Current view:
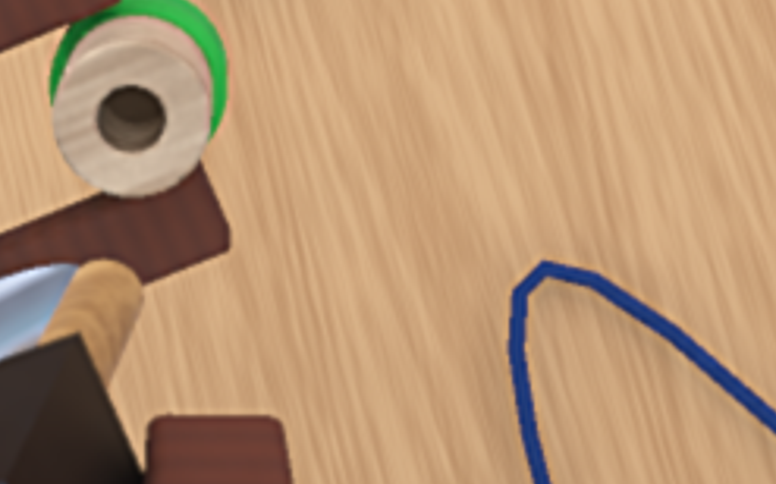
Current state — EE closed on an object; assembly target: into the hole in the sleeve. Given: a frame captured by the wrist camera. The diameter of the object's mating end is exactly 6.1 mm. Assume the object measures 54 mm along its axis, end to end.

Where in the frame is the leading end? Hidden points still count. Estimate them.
[107, 293]
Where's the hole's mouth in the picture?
[130, 119]
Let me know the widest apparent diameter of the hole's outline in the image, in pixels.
70 px
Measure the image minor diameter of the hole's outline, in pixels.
68 px
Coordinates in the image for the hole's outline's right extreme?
[165, 120]
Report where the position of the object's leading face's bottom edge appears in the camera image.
[107, 322]
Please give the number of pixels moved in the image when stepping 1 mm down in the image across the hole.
10.6
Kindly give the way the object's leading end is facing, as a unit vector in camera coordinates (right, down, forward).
[0.20, -0.21, 0.96]
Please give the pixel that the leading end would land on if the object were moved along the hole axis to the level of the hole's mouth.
[125, 200]
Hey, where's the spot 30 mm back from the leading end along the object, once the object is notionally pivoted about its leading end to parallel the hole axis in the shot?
[81, 427]
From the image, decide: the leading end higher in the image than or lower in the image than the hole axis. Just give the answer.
Lower
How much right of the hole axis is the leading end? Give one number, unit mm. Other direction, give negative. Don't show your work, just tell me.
0
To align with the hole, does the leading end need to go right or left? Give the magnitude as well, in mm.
0 mm
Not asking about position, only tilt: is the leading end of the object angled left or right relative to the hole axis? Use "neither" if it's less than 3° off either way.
Right
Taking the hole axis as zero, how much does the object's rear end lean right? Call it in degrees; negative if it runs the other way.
-7
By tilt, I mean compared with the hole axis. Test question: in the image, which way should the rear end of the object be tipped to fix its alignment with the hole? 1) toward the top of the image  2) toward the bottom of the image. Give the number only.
1
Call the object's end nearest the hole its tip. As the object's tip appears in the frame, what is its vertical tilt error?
Tip tilted up
